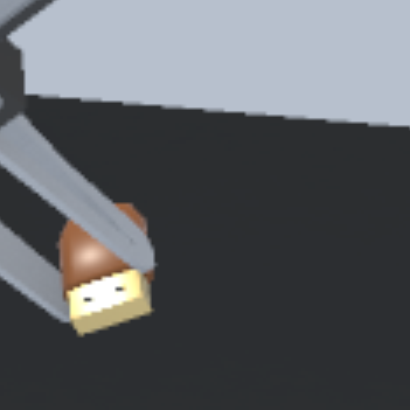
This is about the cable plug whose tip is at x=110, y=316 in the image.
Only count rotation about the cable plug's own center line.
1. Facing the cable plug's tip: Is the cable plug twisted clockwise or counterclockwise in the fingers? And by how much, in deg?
18.3° clockwise
